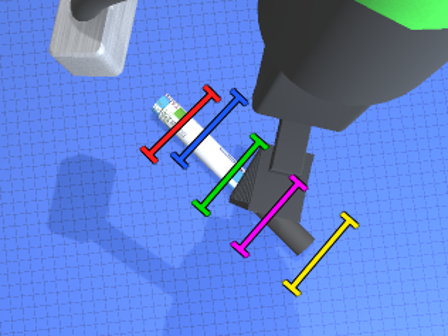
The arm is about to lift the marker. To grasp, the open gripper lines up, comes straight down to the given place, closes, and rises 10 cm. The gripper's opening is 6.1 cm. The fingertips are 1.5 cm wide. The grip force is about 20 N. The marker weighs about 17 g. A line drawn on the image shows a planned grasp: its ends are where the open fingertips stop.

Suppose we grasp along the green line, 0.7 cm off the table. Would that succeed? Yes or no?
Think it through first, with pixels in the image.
Open fingertips: [201, 208] and [259, 141]
Way in: clear.
The fingers overlap it by 0.9 cm from their tips.
Width at the pads: 1.6 cm
Once gripped, the pads press on it head-on.
Weight: about 17 g
Center of mass: [232, 174], 0.1 cm horizontally from the middle of where it's gripped
The pads can hold that.
Answer: Yes
